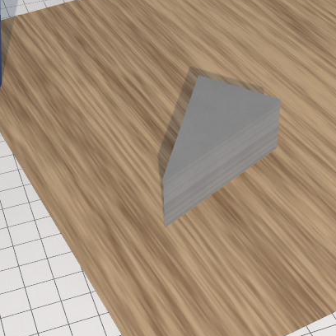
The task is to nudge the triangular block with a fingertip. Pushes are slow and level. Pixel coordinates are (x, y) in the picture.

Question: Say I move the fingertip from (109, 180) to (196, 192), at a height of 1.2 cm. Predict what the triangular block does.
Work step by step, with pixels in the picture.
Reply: In the picture, it goes mostly right.
The center of mass is at (215, 139). Projected to the push's height, it's at (215, 145).
The push's line passes below the center of mass.
Pushing right, below the center of mass, turns it counterclockwise.
Answer: It slides, and turns counterclockwise by about 25° (seen from above).
